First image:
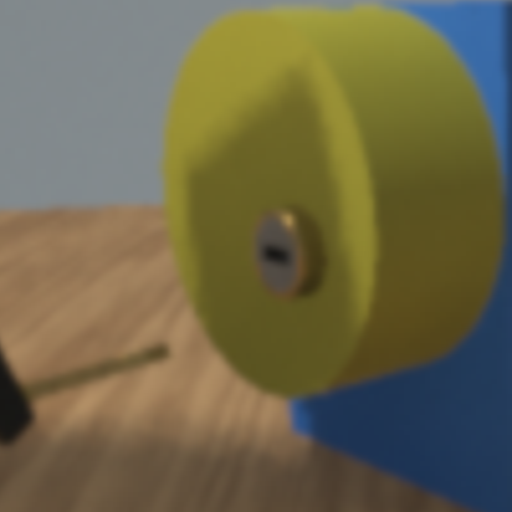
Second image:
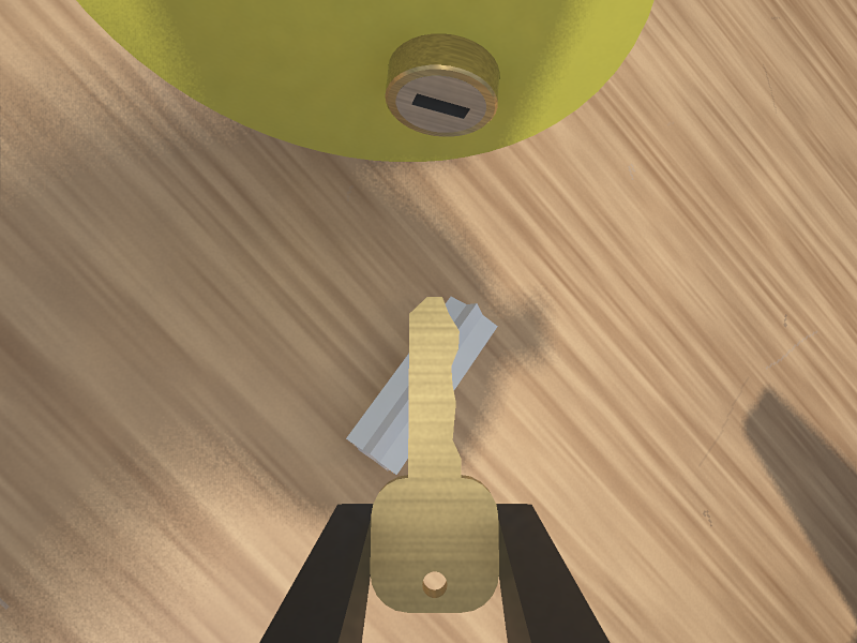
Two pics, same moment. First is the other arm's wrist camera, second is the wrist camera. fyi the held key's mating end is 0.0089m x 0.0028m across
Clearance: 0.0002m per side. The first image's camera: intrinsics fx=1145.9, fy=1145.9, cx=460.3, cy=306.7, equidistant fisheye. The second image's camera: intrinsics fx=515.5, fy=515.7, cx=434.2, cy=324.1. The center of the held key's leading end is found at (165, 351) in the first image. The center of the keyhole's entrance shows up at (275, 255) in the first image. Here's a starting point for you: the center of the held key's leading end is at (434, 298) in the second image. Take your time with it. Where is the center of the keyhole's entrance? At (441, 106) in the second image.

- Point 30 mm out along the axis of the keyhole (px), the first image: (141, 280)
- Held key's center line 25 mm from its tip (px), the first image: (47, 386)
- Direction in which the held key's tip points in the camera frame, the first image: [0.67, -0.22, 0.71]
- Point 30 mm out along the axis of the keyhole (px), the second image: (425, 281)
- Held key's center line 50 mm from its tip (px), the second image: (434, 597)
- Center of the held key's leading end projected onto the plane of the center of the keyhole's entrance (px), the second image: (447, 151)
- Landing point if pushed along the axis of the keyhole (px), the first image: (294, 321)

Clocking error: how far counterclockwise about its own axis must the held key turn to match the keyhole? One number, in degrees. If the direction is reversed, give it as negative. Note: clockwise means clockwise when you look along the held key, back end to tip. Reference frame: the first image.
-18

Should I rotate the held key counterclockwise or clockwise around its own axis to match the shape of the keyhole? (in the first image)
Clockwise

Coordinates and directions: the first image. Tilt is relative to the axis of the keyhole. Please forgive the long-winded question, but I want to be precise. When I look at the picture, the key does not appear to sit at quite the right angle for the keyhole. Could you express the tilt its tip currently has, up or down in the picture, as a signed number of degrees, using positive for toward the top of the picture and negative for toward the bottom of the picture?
+3°

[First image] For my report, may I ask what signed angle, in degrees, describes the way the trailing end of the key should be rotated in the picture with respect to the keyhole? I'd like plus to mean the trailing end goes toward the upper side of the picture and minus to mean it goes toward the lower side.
+3°

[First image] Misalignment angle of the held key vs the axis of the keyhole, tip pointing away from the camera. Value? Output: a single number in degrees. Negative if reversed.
+5

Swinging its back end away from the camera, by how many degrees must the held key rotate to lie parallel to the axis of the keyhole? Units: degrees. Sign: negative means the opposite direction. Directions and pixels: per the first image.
+5

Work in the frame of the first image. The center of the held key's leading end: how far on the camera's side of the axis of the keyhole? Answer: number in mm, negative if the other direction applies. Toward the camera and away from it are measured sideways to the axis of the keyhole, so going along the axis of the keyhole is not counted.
+2

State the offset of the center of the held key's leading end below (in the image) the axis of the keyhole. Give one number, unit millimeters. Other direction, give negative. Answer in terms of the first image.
+14

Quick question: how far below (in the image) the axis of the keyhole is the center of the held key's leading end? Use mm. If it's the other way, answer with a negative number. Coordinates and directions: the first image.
+14

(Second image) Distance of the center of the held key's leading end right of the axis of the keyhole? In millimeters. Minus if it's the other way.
+2

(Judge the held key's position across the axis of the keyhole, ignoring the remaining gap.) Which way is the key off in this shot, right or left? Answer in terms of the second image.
It's off to the right.
